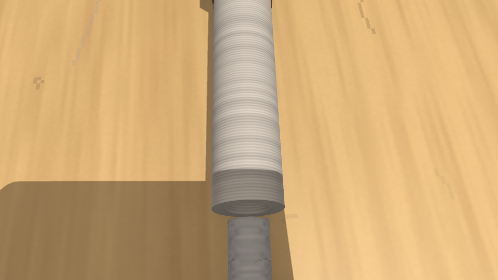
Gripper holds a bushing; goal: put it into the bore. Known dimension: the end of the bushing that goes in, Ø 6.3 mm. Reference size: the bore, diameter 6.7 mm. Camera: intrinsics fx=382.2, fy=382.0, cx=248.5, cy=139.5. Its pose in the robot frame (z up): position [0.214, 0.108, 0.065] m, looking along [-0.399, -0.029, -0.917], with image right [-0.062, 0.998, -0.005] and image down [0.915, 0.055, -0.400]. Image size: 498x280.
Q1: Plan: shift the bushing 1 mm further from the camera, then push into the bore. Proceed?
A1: Yes. It's already straight, so go ahead.

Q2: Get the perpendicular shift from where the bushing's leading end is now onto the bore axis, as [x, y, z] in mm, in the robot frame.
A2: [0.0, 0.0, -0.7]

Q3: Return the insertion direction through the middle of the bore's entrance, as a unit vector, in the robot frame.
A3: [-1.00, -0.09, 0.00]
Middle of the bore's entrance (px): [248, 209]
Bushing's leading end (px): [248, 221]
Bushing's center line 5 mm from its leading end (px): [249, 255]
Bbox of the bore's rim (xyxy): [226, 203, 269, 213]
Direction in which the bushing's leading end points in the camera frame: [-0.03, -0.92, 0.40]
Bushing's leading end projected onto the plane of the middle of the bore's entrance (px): [248, 207]
